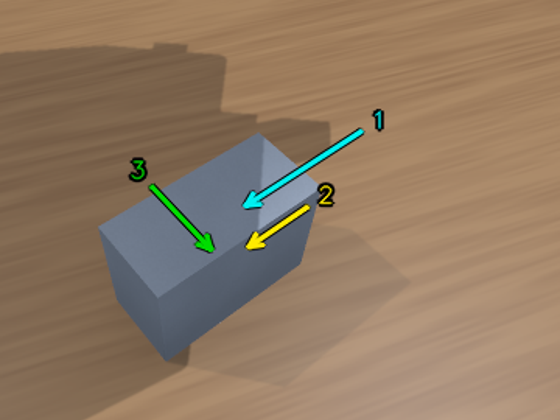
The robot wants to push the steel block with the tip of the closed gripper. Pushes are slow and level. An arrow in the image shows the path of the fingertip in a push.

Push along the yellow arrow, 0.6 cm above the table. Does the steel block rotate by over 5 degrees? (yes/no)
no
